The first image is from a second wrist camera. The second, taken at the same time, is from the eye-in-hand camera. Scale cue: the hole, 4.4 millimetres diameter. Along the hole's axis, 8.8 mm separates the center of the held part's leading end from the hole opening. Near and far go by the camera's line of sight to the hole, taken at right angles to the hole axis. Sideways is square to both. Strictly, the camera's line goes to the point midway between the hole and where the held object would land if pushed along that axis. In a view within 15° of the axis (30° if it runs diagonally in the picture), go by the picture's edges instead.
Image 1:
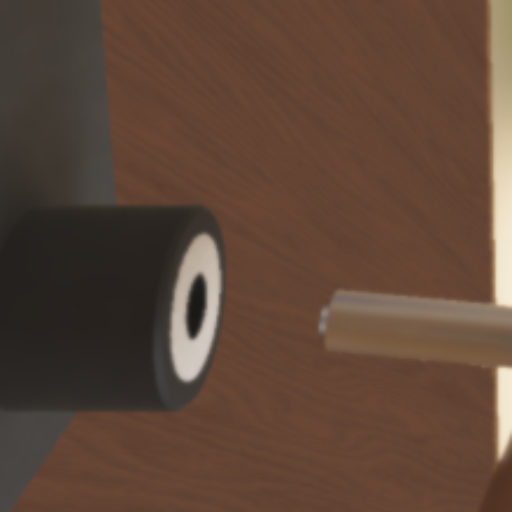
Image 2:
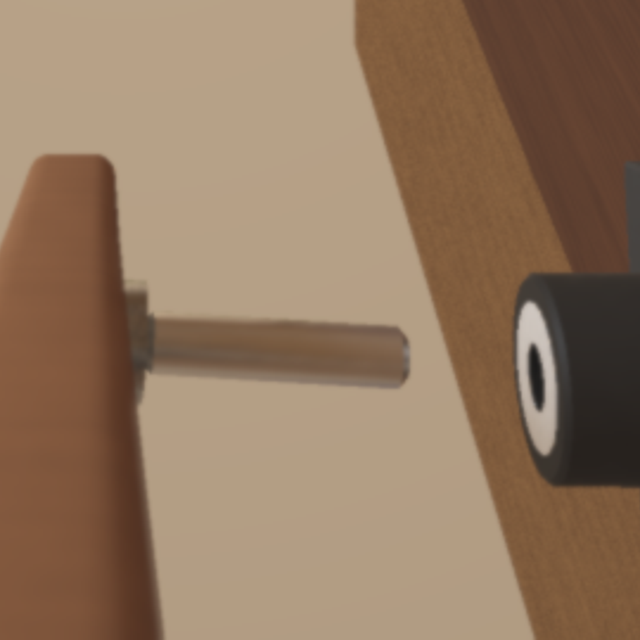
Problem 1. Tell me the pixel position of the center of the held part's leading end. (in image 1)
(325, 319)
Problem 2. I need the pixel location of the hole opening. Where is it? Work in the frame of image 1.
(196, 306)
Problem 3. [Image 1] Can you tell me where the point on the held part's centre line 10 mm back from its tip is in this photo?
(467, 332)
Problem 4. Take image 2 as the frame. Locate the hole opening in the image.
(536, 377)
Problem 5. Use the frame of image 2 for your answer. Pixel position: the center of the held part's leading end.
(405, 357)
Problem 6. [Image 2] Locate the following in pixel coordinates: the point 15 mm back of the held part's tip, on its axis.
(187, 344)
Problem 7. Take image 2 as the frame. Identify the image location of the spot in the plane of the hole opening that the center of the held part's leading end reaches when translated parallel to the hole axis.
(535, 358)
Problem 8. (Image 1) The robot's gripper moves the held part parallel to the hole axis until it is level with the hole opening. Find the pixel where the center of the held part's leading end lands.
(198, 319)
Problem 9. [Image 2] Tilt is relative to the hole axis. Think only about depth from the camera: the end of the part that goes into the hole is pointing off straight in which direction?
Away from the camera
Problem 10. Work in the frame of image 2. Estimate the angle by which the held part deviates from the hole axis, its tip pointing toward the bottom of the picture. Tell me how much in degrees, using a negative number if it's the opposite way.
3
